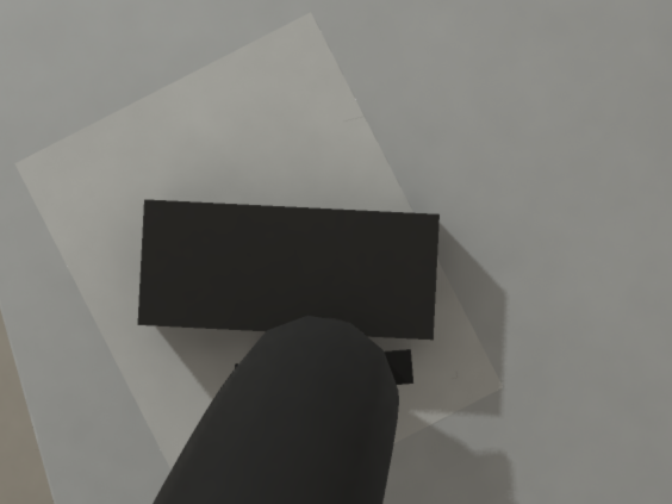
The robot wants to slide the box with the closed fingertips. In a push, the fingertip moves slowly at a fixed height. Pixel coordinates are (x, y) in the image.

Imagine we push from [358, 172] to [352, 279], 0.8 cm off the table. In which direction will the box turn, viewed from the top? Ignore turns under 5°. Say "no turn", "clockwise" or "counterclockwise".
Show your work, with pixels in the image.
In the image, it goes mostly down.
The center of mass is at [290, 269].
The push's line passes right of the center of mass.
Pushing down, right of the center of mass, turns it clockwise.
Answer: clockwise
